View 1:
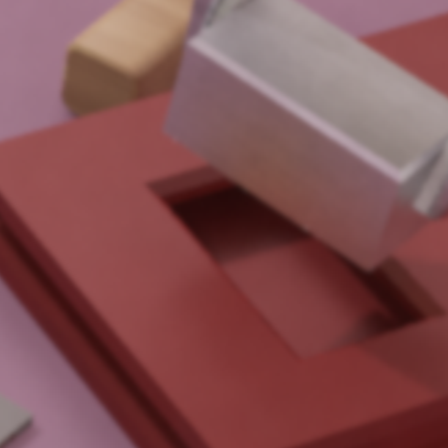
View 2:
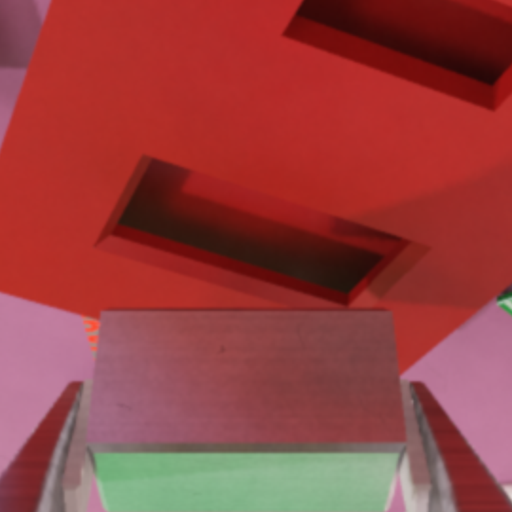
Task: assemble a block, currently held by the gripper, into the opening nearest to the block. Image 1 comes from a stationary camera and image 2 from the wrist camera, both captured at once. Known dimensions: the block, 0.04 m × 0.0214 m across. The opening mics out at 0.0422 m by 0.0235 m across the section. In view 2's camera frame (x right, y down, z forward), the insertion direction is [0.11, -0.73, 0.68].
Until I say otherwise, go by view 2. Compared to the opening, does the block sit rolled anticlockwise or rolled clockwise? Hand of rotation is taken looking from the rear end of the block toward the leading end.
anticlockwise
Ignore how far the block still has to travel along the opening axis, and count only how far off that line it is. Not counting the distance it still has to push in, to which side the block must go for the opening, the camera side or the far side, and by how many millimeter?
To the camera side, 1.1 mm.
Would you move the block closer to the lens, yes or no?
Yes
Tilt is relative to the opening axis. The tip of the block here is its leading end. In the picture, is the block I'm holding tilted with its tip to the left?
Yes
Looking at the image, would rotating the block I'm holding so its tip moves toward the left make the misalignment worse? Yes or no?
Yes
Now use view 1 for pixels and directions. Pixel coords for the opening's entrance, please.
[292, 247]
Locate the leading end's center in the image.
[302, 174]
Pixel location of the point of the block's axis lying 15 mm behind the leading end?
[325, 103]
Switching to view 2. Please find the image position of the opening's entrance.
[257, 247]
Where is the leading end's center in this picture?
[246, 343]
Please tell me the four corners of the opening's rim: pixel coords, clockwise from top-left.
[151, 165], [414, 250], [347, 317], [107, 245]
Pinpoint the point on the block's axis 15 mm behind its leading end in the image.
[246, 443]
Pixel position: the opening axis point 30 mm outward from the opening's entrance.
[235, 435]
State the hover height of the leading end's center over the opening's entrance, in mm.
15.8 mm
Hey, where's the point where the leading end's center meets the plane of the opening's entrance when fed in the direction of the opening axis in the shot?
[257, 251]
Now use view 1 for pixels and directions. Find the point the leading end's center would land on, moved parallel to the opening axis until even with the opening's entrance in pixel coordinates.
[288, 250]
